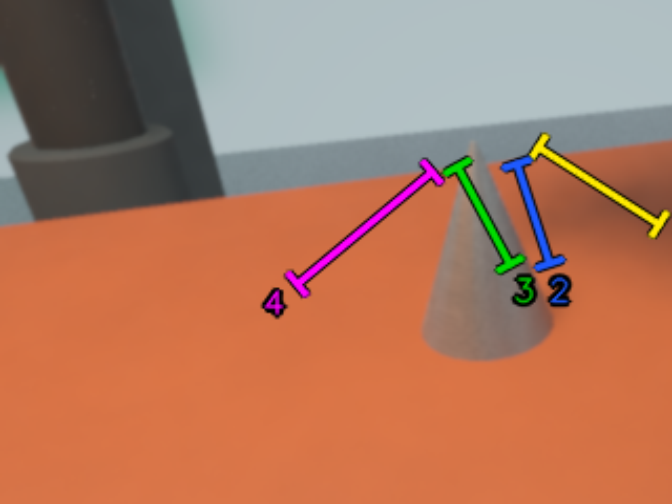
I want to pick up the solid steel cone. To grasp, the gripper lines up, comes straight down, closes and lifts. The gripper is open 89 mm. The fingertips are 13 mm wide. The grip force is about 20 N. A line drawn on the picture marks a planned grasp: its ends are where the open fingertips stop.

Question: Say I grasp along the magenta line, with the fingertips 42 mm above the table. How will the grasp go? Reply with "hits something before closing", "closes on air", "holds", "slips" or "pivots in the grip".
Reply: closes on air
